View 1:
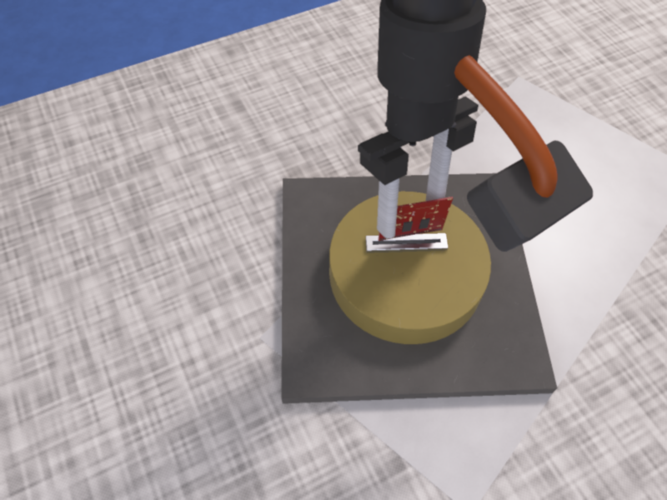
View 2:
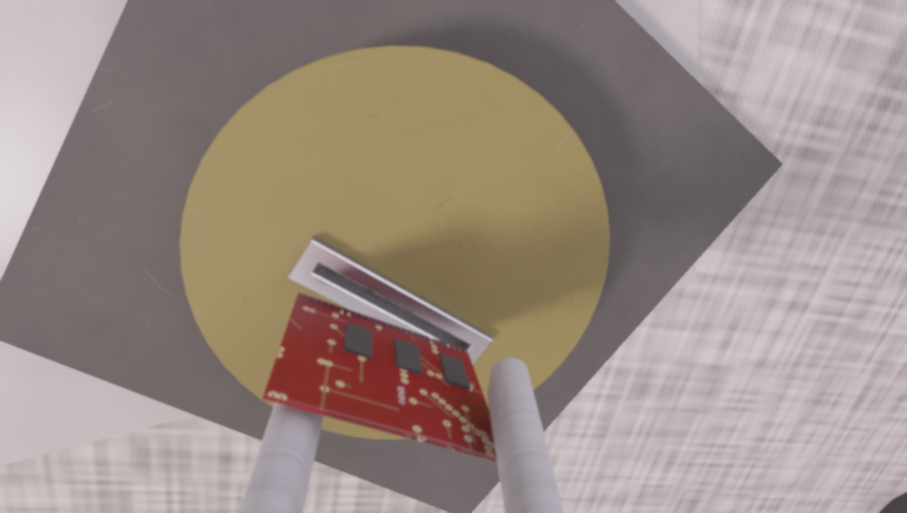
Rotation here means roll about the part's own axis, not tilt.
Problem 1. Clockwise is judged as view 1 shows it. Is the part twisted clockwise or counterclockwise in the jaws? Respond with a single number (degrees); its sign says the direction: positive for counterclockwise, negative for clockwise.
-22
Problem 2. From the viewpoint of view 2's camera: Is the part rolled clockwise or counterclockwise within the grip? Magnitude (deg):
22° clockwise
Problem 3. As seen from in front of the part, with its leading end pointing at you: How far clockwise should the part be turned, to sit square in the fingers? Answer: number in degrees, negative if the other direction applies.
22
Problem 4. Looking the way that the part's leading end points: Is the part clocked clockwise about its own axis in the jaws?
Yes
